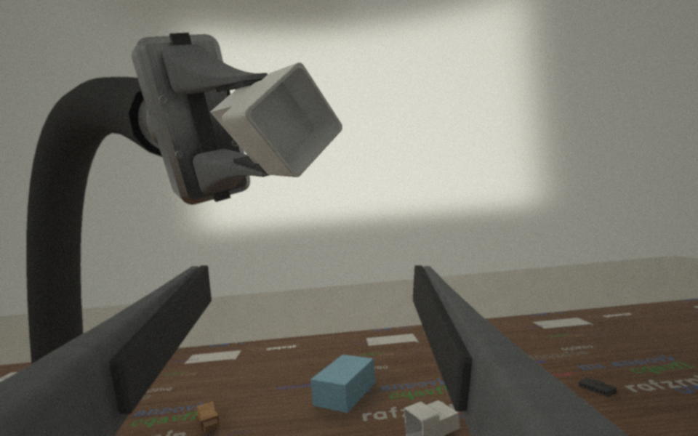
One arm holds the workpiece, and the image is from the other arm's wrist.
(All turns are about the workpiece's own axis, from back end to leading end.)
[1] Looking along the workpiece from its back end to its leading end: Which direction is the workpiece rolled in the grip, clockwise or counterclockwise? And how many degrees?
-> Clockwise, 29°
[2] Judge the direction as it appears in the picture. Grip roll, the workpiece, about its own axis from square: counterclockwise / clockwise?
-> Counterclockwise
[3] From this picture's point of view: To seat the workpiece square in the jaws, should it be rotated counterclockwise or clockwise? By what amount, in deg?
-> Clockwise, 29°
